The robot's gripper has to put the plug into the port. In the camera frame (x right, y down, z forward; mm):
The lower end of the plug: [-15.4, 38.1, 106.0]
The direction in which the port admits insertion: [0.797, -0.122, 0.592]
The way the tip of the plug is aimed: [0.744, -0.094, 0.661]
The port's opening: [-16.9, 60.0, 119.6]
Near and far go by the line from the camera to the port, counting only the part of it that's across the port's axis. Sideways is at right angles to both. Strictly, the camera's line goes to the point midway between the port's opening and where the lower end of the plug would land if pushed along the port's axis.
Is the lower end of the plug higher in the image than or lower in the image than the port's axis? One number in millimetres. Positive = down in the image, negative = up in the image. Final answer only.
-14.1
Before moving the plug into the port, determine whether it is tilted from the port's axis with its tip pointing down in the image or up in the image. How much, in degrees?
1° up
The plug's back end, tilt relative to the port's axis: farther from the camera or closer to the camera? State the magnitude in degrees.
5° closer
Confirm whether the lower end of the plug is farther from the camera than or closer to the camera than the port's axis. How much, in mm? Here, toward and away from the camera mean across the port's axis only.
21.3 mm closer
